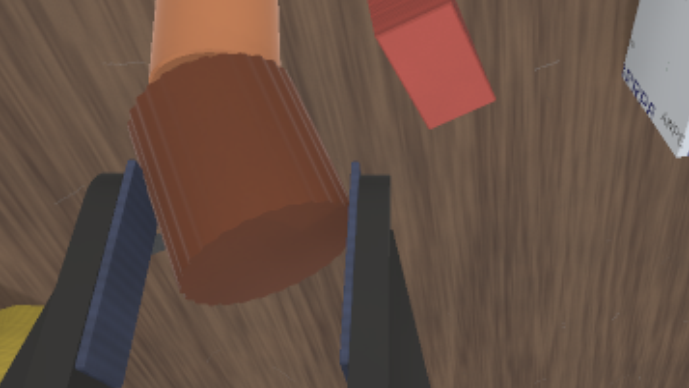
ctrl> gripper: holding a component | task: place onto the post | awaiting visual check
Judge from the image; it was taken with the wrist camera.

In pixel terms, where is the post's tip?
(216, 90)
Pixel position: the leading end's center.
(215, 110)
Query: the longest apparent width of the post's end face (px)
133 px
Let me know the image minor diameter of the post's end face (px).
73 px
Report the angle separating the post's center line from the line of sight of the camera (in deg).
54°
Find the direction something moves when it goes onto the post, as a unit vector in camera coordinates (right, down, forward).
[-0.17, -0.85, 0.50]
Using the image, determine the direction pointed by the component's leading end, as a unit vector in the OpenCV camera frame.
[-0.47, -0.76, 0.45]
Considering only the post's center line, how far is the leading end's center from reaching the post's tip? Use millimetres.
4.0 mm
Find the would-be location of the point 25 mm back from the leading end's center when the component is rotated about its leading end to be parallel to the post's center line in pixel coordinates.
(211, 268)
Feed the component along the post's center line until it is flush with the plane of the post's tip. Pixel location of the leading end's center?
(216, 89)
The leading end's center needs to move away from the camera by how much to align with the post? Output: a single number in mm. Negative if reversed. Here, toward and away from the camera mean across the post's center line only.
0.2
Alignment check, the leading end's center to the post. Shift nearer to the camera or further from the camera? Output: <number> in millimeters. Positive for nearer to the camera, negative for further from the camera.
-0.2
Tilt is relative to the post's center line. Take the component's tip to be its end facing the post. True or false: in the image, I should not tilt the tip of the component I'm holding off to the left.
True
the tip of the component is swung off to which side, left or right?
left
